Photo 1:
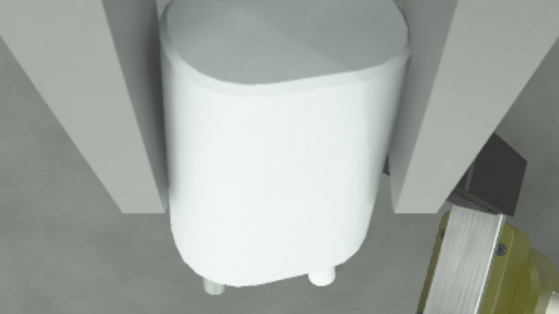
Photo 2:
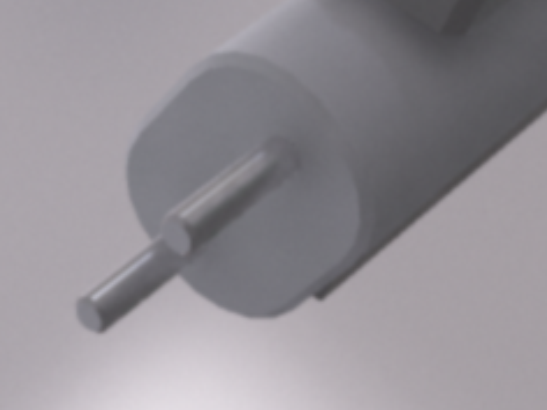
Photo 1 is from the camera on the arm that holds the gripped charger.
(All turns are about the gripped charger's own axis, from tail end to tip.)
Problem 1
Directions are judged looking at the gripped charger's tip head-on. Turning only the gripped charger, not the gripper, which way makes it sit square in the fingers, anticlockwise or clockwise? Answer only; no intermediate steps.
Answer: Anticlockwise

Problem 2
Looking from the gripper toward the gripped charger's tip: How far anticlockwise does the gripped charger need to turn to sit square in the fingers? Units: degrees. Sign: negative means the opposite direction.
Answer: -17.6

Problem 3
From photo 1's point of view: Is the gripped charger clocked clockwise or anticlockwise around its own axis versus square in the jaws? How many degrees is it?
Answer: 17.6 degrees anticlockwise

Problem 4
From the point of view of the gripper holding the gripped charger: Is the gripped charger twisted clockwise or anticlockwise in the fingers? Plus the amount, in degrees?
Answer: 17.6 degrees anticlockwise
